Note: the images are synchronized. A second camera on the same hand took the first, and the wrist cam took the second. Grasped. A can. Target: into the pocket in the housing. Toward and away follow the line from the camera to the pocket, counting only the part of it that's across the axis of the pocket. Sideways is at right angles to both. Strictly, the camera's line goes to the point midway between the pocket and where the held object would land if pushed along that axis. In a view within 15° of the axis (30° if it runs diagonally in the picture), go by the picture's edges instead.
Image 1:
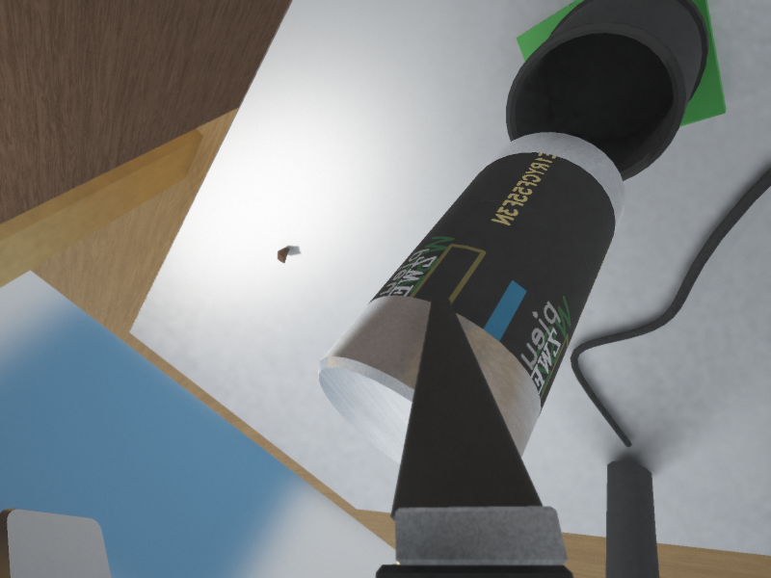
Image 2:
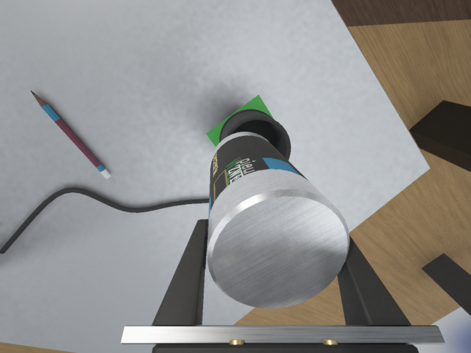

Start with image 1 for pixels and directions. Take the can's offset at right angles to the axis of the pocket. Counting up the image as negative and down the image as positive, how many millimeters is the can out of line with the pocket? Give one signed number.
+19 mm
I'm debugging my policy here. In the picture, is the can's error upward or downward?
Downward
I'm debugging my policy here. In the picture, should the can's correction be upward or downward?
Upward
